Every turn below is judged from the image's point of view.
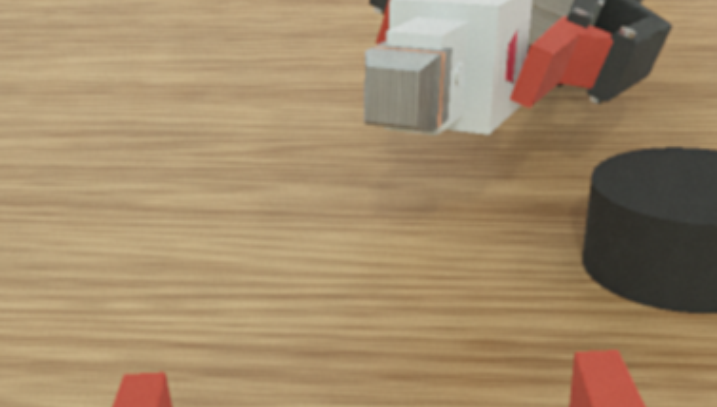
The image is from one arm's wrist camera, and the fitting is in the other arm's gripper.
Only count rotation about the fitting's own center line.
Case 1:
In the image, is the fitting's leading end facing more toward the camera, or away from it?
toward

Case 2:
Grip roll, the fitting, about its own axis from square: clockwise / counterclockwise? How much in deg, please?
counterclockwise, 17°
